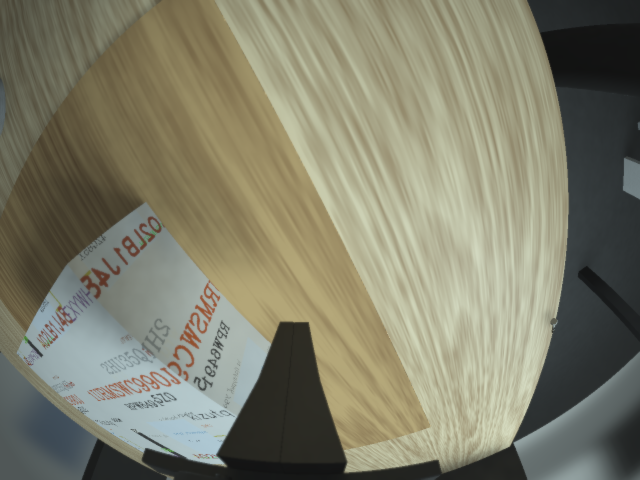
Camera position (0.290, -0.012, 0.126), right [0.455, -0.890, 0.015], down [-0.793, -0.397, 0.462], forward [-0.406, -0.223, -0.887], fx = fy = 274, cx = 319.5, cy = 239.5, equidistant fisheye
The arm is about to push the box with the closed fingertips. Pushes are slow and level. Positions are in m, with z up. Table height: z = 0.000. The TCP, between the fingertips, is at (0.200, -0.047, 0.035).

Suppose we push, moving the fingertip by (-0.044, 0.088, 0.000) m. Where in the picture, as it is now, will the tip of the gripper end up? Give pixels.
(124, 316)

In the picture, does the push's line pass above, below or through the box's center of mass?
Above it

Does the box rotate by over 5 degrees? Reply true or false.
true
